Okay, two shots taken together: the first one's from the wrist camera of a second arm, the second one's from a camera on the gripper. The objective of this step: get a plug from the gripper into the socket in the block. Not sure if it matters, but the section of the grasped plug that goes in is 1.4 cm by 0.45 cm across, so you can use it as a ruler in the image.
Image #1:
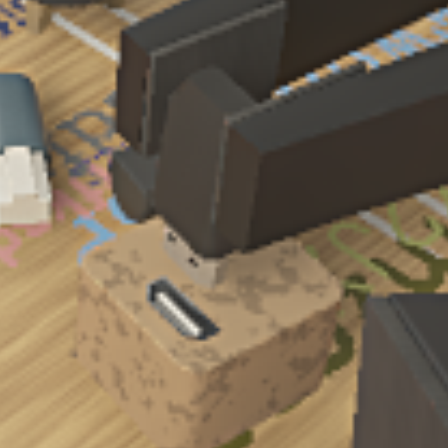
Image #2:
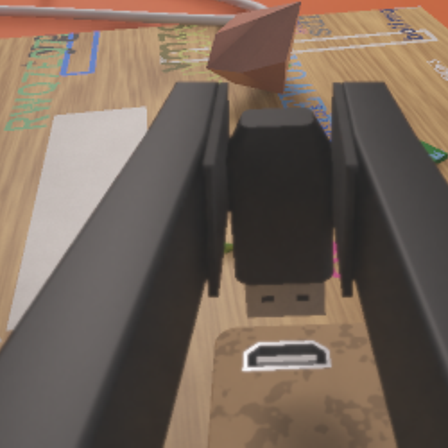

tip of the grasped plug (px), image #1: (189, 262)
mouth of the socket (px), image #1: (178, 310)
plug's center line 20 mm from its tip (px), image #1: (205, 179)
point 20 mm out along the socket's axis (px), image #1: (189, 230)
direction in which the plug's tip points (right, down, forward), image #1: [-0.03, 0.73, 0.68]
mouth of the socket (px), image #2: (286, 355)
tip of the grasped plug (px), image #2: (286, 308)
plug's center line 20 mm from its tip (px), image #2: (281, 215)
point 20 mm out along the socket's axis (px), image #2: (285, 267)
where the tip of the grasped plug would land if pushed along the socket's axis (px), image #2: (286, 359)
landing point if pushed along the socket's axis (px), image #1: (182, 307)
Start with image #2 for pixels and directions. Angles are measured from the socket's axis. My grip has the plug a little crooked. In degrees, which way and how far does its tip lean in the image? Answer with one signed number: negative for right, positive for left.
-2°
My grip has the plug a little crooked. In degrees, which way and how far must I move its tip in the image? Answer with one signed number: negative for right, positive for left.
2°
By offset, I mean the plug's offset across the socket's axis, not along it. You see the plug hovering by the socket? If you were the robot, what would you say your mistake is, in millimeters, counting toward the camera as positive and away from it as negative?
+0.9 mm
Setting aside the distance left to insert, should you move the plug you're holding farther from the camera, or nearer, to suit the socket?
Farther
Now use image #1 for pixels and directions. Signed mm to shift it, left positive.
0.6 mm
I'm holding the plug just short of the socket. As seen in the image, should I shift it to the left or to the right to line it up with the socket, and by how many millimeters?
To the left, 0.6 mm
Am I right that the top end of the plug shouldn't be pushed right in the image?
Yes
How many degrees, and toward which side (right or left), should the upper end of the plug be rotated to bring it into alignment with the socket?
2° to the left
